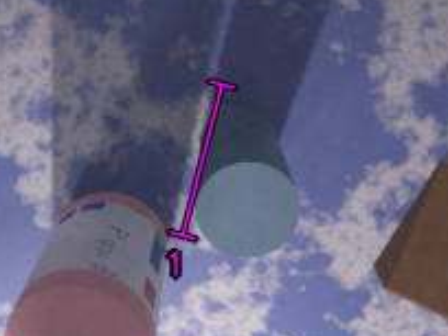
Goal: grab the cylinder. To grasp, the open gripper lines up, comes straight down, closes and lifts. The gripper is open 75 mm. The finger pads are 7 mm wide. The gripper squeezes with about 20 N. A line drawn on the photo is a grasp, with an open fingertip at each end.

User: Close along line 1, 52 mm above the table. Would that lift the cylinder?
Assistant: No
